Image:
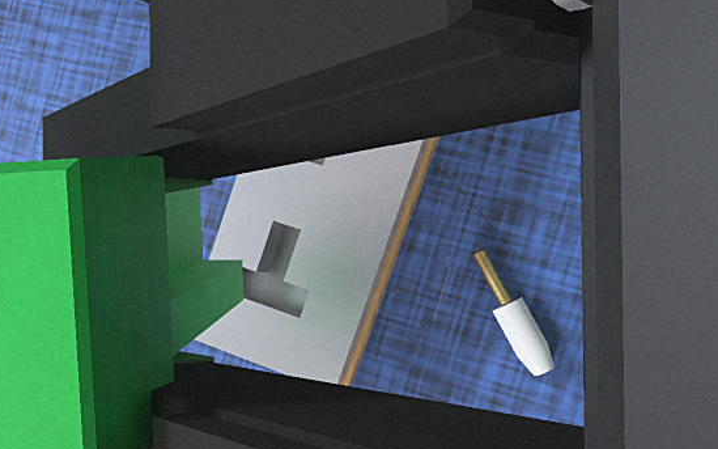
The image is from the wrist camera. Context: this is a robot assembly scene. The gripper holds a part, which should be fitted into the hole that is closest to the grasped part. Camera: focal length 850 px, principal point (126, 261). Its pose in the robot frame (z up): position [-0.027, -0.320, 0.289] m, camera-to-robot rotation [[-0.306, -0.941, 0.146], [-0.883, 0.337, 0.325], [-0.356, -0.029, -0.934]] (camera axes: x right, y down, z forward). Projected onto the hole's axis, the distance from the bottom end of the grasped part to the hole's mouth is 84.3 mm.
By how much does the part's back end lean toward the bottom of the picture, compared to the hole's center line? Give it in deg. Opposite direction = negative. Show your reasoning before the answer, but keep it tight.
Tip at (183, 240)
50 mm back along its center line: (89, 275)
If it were straight, that would be at (83, 222)
The difference has a component of 53.2 px toward the bottom of the picture
At about 6.86 px/mm, that's 53.2 / 6.86 = 7.8 mm
Its back end leans asin(7.8 / 50) = 9° that way, so its tip points toward the top of the picture
=> 9
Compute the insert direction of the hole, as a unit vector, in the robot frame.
[0.00, 0.00, -1.00]
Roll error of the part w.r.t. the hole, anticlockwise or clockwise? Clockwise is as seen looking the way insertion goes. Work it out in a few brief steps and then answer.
Across its tip, its midline runs from (181, 183) to (186, 296)
Matched to the hole, that would run from (199, 186) to (168, 293)
So it's rolled about 19° anticlockwise
=> Anticlockwise
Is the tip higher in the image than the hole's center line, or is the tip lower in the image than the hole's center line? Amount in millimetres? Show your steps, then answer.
Tip at (183, 240), hole at (273, 264)
Gap along the axis ≈ 84.3 mm
Pushed straight in, it lands at (267, 255)
Its miss has a component of 9.0 px toward the top of the picture
Scale that way ≈ 3.42 px/mm
Offset = 9.0 / 3.42 = 2.6 mm
=> Higher, 2.6 mm
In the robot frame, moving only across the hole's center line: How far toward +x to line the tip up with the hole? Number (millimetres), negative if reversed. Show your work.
Move to the right ≈ 1.7 mm, along [-0.33, -0.95, 0.00]
Move toward the bottom of the picture ≈ 2.6 mm, along [-0.95, 0.33, 0.00]
x: 1.7 × -0.33 + 2.6 × -0.95 = -3.0 mm
=> -3.0
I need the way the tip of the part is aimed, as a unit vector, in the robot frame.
[0.15, -0.04, -0.99]
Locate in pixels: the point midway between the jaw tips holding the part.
(105, 271)
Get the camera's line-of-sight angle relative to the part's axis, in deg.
17°
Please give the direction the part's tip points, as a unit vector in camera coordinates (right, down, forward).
[0.34, -0.13, 0.93]
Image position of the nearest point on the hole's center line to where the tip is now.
(191, 253)
